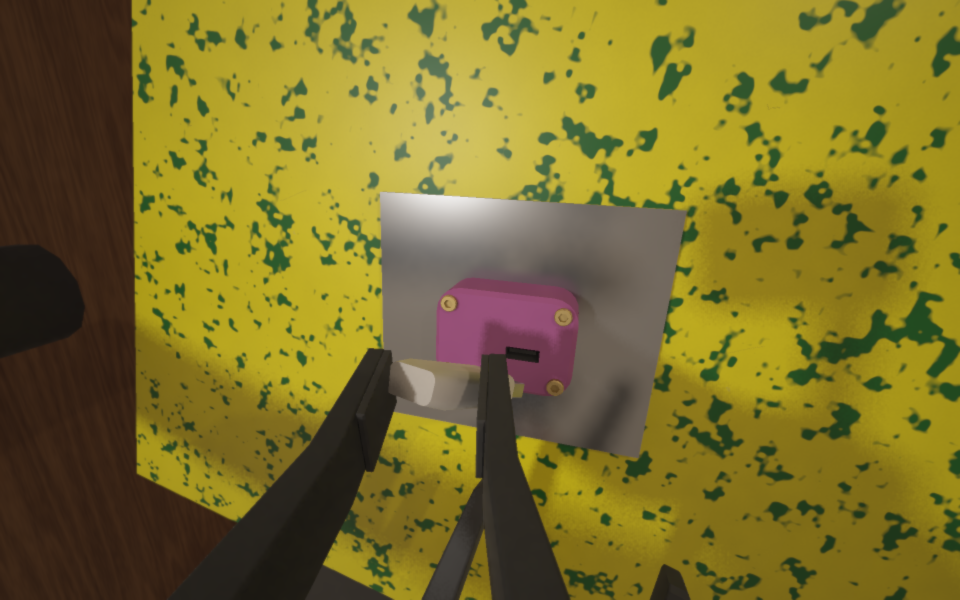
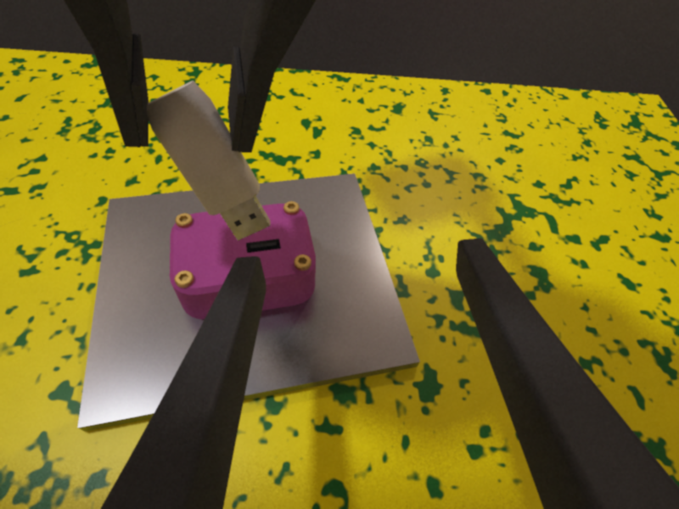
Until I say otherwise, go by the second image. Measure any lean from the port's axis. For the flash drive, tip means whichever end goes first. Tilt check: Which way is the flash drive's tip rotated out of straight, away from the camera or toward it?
The tip is rotated 25° toward the camera.

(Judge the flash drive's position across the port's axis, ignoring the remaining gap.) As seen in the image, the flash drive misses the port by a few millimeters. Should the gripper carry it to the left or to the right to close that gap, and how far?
To the right, 2 mm

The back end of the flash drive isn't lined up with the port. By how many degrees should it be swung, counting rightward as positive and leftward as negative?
+21°

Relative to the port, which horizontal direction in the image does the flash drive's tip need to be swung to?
Left

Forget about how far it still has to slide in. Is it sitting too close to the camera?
Yes
